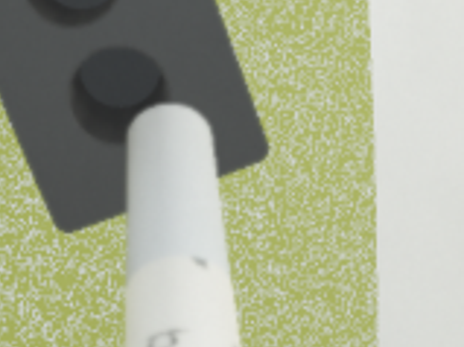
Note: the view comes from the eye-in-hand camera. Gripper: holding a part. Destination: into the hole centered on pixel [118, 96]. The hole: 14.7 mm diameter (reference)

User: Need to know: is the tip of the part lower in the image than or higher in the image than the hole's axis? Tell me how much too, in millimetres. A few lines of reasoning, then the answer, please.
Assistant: Tip at x=168, y=136, hole at x=118, y=96
Gap along the axis ≈ 12.4 mm
Pushed straight in, it lands at x=164, y=116
Its miss has a component of 20.4 px toward the bottom of the picture
Scale that way ≈ 6.56 px/mm
Offset = 20.4 / 6.56 = 3.1 mm
=> 3.1 mm lower

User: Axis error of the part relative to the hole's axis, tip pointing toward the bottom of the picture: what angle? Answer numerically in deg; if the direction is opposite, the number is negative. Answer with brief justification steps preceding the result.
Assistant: Tip at x=168, y=136
30 mm back along its center line: x=178, y=290
If it were straight, that would be at x=182, y=205
The difference has a component of 90.7 px toward the bottom of the picture
At about 8.86 px/mm, that's 90.7 / 8.86 = 10.2 mm
Its rear end leans asin(10.2 / 30) = 20° that way, so its tip points toward the top of the picture
=> -20

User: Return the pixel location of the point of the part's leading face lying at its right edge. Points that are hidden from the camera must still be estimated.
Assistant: x=206, y=135

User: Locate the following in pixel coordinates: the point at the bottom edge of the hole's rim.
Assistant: x=119, y=144

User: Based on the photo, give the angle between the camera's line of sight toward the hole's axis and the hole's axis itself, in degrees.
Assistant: 11

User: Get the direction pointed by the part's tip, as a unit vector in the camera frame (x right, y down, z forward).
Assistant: [-0.05, -0.49, 0.87]
